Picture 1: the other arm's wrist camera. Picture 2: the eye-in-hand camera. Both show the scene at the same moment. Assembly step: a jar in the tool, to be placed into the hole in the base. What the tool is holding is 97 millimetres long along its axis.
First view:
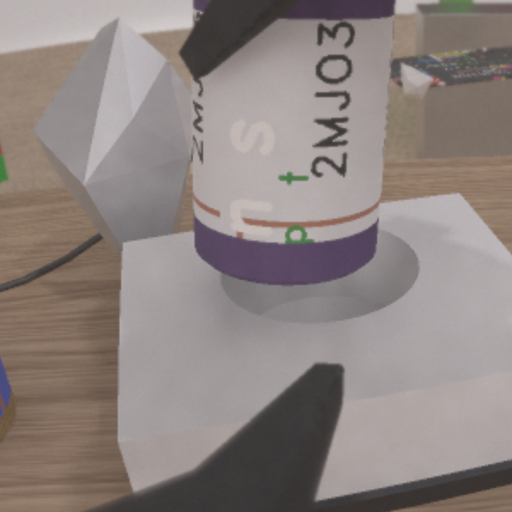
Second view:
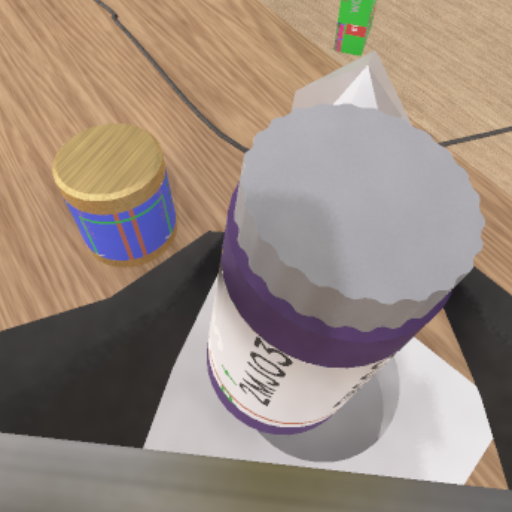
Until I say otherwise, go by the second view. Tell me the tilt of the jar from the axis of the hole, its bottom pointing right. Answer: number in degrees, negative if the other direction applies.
-8
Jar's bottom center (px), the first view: (285, 248)
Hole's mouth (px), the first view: (319, 266)
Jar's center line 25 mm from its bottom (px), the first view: (287, 164)
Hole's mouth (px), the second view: (318, 372)
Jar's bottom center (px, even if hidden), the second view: (279, 357)
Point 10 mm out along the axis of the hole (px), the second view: (321, 363)
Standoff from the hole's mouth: 0.014 m
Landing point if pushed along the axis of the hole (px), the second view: (278, 371)
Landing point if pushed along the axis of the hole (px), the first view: (289, 289)
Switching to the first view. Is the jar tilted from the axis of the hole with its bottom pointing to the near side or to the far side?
Near side
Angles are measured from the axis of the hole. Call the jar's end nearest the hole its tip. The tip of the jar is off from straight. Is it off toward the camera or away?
toward
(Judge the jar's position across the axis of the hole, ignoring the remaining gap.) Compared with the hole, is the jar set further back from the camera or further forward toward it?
Further forward
